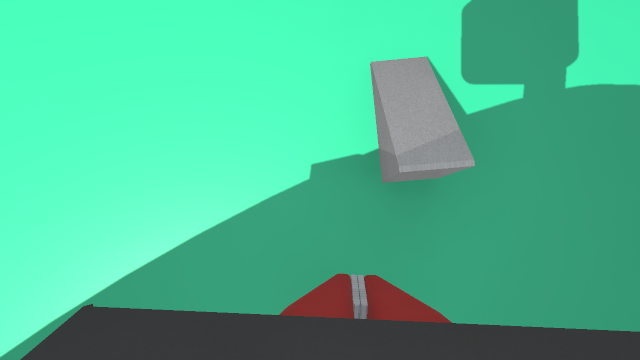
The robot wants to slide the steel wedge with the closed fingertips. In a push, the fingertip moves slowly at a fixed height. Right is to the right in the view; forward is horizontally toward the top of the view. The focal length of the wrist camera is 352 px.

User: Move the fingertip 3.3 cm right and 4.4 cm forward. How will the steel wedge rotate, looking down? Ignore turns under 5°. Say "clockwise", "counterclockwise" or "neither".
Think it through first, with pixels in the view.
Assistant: The push goes from (356, 284) to (444, 164).
In the view, it goes mostly up.
The center of mass is at (412, 130). Projected to the push's height, it's at (417, 125).
The push's line passes right of the center of mass.
Pushing up, right of the center of mass, turns it counterclockwise.
Answer: counterclockwise
